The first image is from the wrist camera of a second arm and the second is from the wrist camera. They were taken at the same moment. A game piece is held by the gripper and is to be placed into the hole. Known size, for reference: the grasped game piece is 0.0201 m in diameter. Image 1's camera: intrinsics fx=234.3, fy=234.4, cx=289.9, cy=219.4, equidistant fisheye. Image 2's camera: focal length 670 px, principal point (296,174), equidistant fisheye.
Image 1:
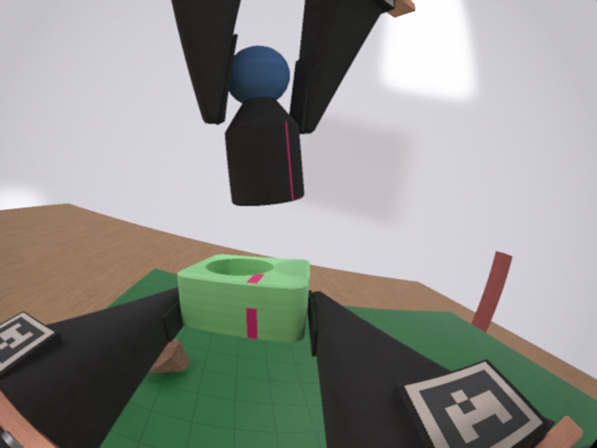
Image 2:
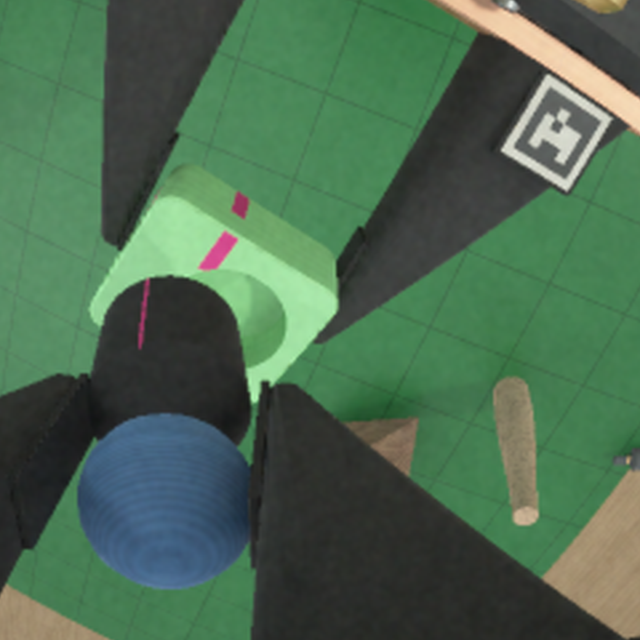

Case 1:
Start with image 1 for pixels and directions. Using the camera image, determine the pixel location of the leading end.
(268,199)

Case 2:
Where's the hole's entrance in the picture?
(239,265)

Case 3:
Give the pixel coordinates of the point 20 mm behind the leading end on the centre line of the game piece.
(261,127)

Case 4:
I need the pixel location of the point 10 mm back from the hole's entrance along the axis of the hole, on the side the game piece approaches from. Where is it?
(239,234)

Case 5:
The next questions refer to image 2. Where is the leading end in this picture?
(170,337)

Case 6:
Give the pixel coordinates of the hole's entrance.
(225,322)

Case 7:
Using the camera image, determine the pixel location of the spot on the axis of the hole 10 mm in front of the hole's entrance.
(218,355)

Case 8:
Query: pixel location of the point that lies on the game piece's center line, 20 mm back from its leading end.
(168,416)

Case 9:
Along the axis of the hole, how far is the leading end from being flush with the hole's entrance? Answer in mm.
21 mm

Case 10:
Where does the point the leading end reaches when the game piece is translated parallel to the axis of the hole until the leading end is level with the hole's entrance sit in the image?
(194,266)

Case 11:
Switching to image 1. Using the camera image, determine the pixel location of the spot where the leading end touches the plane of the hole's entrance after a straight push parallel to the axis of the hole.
(267,274)

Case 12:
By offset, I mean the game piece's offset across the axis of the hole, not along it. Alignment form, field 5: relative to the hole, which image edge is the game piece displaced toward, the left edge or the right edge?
Right edge

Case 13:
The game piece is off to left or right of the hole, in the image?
Right

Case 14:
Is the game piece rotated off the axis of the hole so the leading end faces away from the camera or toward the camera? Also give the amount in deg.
9.7° away

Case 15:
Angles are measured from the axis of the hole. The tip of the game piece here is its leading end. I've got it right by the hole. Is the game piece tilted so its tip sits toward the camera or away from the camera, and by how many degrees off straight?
Tip away from the camera, 9.7°

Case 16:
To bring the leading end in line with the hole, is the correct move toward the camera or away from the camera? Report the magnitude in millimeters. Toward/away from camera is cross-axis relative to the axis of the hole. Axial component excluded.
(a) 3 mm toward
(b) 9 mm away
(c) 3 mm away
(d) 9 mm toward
b

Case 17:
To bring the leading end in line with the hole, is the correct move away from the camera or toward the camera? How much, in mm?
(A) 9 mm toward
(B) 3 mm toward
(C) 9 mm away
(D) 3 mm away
C

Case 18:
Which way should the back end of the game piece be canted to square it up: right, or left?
It should be canted right.

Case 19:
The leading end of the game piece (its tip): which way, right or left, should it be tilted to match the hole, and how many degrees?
Left, 8.0°

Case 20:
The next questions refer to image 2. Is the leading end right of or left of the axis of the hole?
Left

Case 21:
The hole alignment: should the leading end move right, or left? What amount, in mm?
8 mm right
